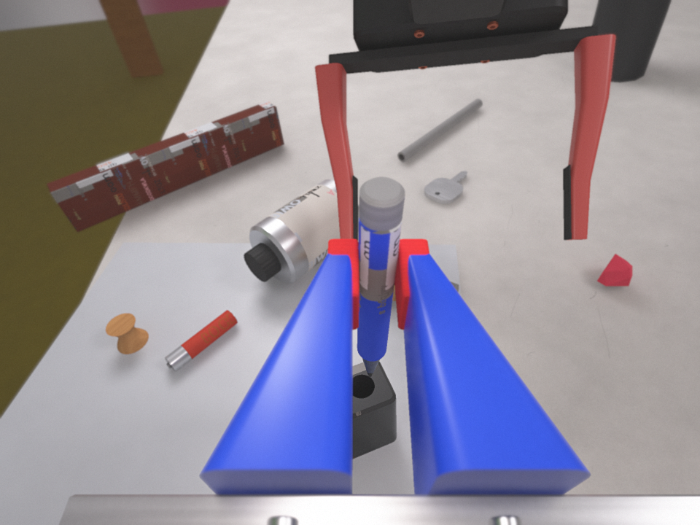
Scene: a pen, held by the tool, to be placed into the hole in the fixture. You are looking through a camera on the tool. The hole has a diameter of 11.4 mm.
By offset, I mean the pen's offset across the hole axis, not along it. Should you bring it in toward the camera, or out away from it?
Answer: Out away from it

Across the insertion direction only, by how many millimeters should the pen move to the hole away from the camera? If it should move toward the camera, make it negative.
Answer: +11.8 mm

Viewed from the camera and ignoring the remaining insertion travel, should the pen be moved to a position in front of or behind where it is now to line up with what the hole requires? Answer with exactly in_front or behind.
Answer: behind

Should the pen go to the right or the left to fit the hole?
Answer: It should go to the left.

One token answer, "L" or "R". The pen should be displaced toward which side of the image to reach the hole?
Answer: L

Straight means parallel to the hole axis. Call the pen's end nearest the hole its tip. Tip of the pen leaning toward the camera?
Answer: No

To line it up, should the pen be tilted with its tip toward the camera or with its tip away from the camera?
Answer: Tilt it 5° with its tip toward the camera.

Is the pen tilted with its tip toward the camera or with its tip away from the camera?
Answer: It's tilted 5° with its tip away from the camera.

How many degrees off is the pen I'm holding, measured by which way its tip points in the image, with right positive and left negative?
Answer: -4°
